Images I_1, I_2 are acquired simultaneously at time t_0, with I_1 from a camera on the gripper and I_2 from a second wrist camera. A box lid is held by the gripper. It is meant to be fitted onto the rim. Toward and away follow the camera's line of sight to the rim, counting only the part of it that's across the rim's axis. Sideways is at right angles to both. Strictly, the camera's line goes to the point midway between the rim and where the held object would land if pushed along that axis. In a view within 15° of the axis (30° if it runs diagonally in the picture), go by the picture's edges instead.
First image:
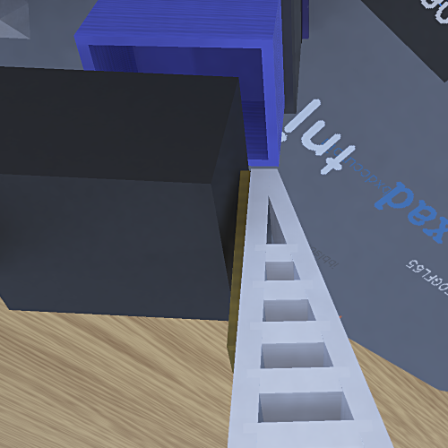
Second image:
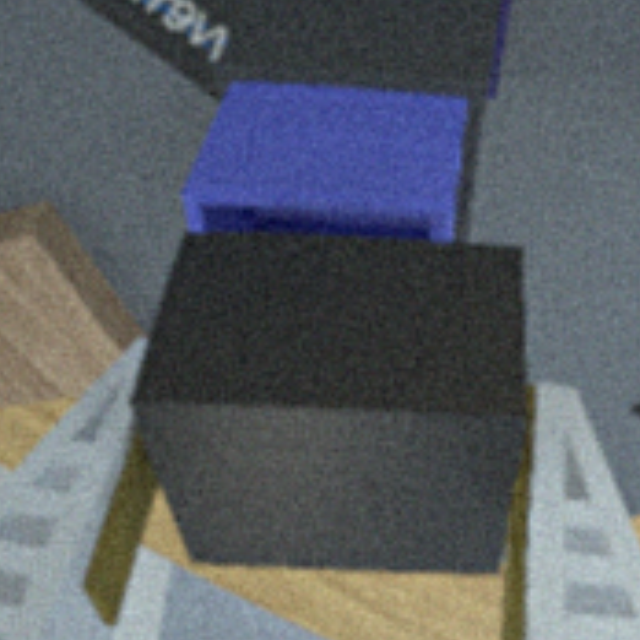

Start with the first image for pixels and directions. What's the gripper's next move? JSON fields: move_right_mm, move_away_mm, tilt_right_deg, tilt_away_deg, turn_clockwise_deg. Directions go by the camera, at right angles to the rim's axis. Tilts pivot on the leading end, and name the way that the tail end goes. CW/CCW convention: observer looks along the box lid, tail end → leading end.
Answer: {"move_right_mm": 5.4, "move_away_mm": -5.0, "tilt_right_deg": 1, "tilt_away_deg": -5, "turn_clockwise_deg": 0}

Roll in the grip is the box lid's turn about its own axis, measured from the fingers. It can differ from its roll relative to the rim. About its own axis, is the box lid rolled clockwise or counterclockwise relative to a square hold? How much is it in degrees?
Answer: 0 deg
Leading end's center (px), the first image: [138, 149]
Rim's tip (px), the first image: [185, 106]
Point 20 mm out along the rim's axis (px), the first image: [165, 168]
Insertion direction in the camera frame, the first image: [0.00, -0.70, 0.71]
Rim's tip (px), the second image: [317, 275]
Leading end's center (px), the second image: [353, 332]
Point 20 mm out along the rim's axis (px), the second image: [291, 392]
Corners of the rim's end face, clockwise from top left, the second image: [181, 193], [449, 211], [438, 347], [211, 330]
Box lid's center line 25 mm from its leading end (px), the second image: [334, 495]
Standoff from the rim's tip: 11.3 mm
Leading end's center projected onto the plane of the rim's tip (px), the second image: [365, 268]
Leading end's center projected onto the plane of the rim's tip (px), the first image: [151, 115]
